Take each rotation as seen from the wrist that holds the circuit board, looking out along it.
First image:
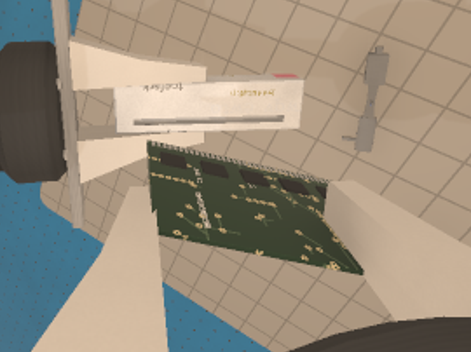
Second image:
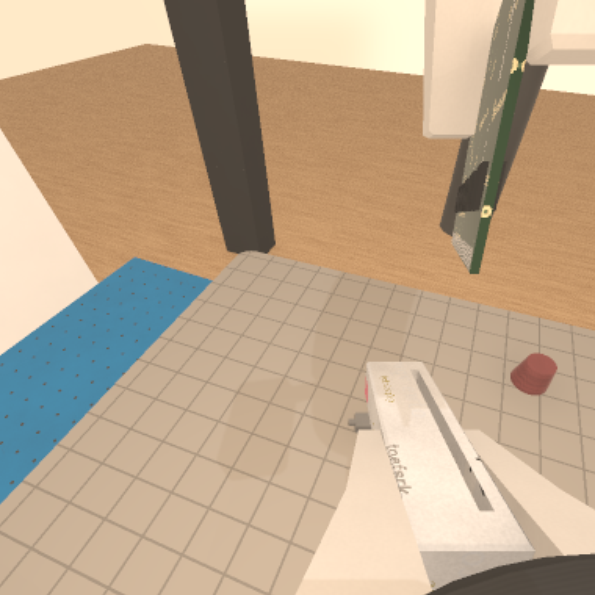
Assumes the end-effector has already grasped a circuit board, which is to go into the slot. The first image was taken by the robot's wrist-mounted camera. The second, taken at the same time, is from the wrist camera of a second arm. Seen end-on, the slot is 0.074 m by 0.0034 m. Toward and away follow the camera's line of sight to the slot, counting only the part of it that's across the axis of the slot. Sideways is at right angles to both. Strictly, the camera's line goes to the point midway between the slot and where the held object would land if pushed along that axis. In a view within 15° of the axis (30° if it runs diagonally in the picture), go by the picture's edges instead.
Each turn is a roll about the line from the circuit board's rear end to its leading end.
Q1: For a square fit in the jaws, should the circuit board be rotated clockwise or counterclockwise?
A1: counterclockwise

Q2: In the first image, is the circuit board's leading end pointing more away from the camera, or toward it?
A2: away
